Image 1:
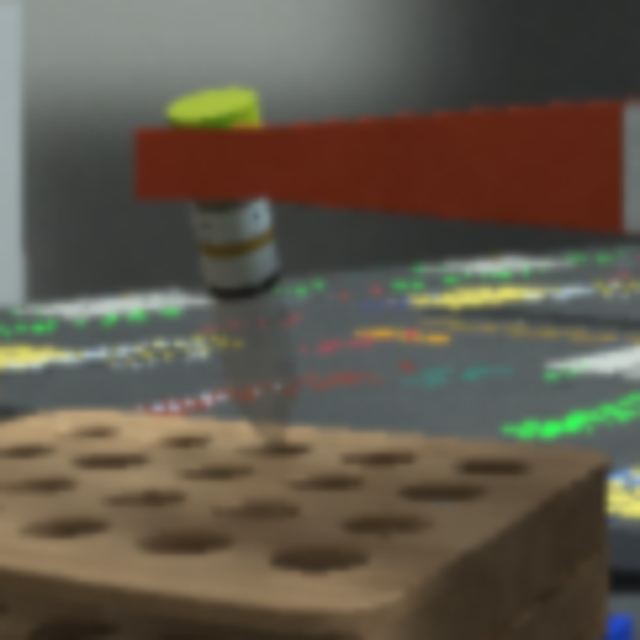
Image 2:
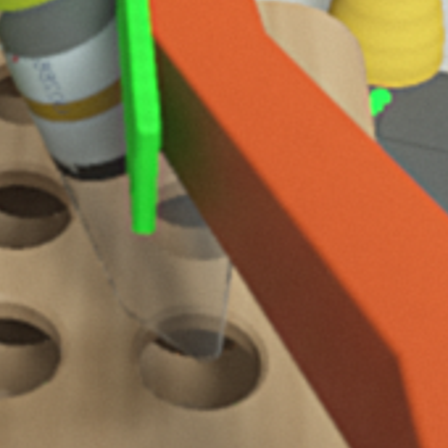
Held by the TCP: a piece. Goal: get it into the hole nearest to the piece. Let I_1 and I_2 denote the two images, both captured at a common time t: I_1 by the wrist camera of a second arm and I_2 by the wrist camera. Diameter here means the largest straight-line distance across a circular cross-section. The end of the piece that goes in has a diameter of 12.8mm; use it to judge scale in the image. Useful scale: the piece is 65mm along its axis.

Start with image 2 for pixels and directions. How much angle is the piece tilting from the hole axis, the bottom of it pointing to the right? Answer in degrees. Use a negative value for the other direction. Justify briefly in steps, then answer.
Bottom at [207, 350]
30 mm back along its center line: [117, 148]
If it were straight, that would be at [222, 137]
The difference has a component of 103.5 px to the left
At about 10.07 px/mm, that's 103.5 / 10.07 = 10.3 mm
Its upper end leans asin(10.3 / 30) = 20° that way, so its bottom points to the right
Final answer: 20
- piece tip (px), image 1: [275, 444]
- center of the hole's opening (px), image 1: [274, 448]
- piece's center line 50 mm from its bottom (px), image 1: [225, 186]
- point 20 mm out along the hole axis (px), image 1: [271, 339]
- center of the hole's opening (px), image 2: [199, 355]
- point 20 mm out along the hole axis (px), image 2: [208, 217]
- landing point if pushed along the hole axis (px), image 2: [206, 355]
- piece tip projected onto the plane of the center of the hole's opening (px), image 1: [275, 448]
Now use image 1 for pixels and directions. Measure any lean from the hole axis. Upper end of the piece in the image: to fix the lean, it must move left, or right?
right
